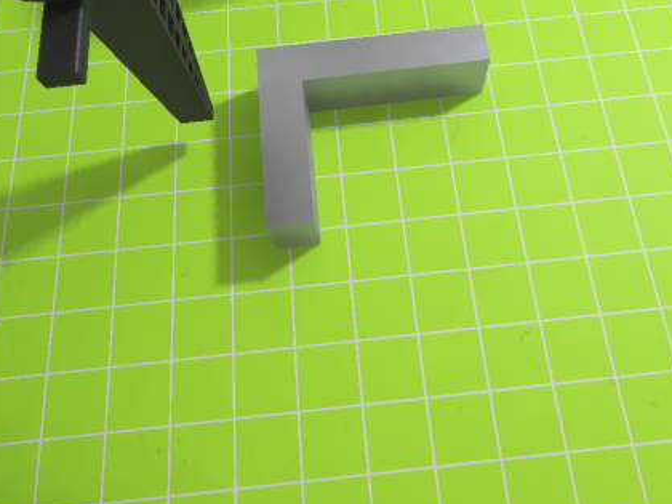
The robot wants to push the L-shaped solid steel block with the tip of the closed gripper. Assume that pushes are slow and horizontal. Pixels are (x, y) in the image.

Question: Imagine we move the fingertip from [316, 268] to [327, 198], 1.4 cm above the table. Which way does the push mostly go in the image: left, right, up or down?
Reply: up

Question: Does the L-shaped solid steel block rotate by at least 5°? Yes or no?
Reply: No
